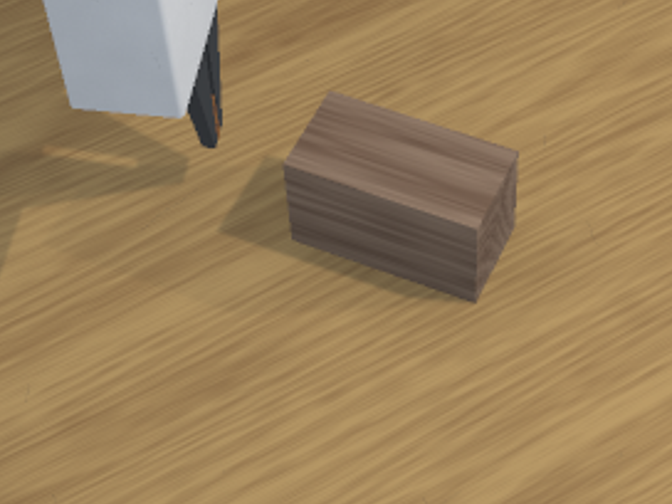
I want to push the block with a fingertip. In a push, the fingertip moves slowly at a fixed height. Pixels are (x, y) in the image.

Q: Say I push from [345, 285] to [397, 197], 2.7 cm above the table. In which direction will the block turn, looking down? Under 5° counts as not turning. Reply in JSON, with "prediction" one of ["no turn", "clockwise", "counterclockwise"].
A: {"prediction": "no turn"}
